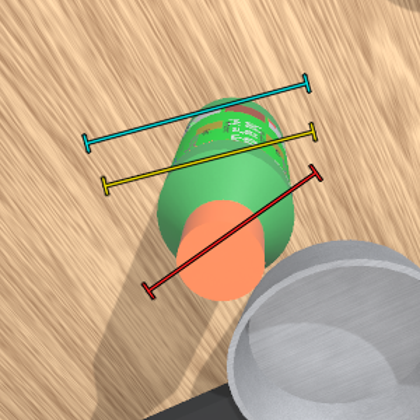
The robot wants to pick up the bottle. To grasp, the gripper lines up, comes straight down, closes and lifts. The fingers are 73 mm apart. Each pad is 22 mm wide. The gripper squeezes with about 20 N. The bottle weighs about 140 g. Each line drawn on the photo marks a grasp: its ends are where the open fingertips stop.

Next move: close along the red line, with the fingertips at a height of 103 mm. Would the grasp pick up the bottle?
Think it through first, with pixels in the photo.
Open fingertips: (148, 291) and (315, 172)
Way in: clear.
The fingers overlap it by 20 mm from their tips.
Width at the pads: 27 mm
Once gripped, the pads press on it head-on.
Weight: about 140 g
Center of mass: (229, 187), 0 mm horizontally from the middle of where it's gripped
The pads can hold that.
Answer: Yes
